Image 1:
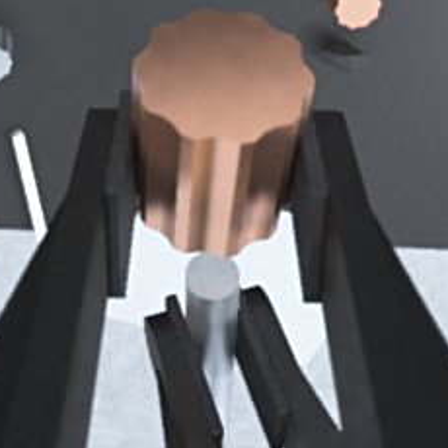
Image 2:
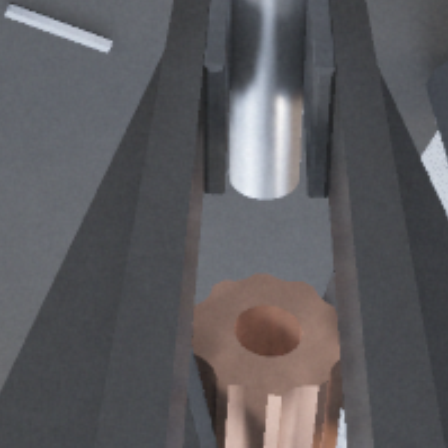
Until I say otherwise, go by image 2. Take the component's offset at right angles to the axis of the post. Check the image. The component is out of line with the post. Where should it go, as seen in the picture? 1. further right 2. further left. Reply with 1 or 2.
2

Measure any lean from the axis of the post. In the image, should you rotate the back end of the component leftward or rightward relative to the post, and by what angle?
Rightward, 2°

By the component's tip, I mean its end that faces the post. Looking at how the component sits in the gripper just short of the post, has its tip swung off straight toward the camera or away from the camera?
Its tip has swung 2° away from the camera.

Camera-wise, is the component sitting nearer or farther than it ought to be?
nearer

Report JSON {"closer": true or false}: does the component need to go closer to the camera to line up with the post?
{"closer": false}
